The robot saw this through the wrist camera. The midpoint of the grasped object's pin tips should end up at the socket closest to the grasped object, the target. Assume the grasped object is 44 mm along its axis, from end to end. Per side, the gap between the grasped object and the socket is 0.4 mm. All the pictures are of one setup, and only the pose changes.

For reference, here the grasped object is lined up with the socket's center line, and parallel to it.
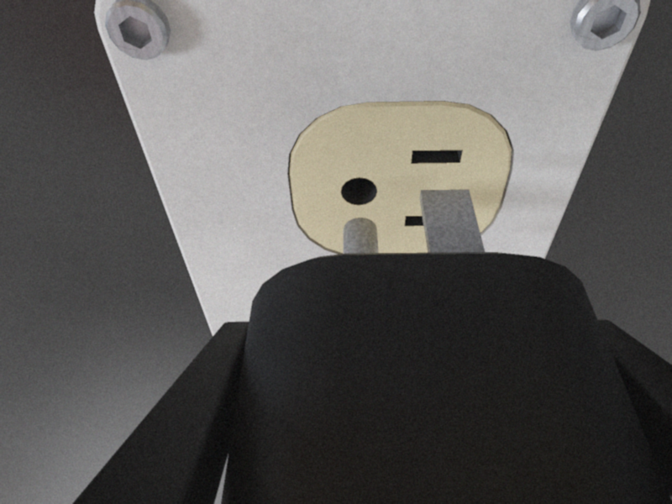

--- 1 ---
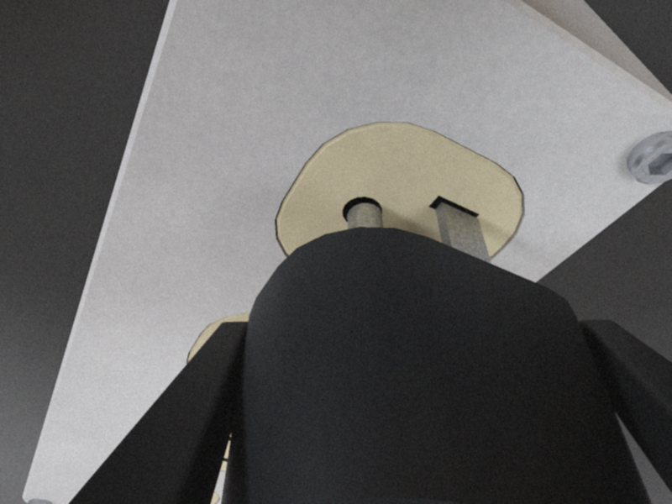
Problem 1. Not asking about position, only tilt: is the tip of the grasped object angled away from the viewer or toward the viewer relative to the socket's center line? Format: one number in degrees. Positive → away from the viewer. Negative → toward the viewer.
0
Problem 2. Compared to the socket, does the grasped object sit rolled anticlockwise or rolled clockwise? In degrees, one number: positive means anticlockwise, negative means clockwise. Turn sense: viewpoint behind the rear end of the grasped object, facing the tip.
0
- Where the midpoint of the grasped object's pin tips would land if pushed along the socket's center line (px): [399, 227]

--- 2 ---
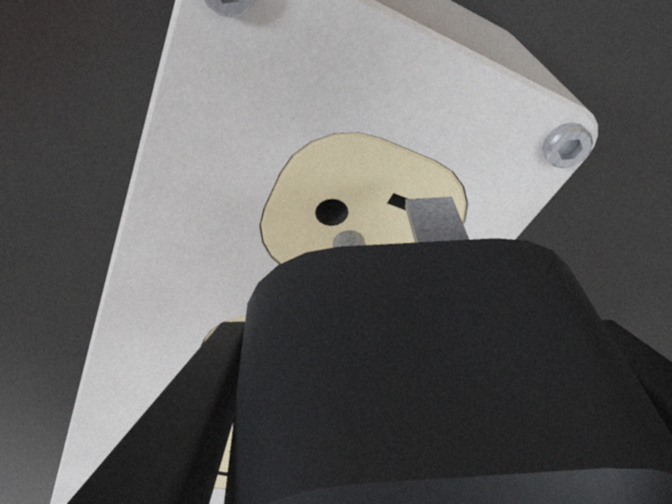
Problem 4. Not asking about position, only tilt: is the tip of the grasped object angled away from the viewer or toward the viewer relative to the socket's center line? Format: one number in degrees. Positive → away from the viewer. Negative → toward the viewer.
0
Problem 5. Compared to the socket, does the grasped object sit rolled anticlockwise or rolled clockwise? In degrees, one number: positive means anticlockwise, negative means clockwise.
+27
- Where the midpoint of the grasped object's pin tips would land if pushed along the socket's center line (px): [380, 196]

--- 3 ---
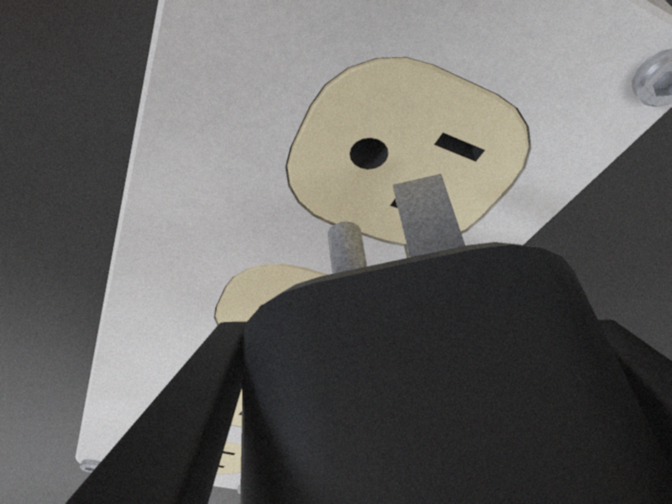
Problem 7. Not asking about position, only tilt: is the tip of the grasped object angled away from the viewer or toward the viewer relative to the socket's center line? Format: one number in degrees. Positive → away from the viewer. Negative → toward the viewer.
-5
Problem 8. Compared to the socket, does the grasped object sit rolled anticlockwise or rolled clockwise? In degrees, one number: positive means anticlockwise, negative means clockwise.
+37
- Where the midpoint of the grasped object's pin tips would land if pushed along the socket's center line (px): [382, 184]
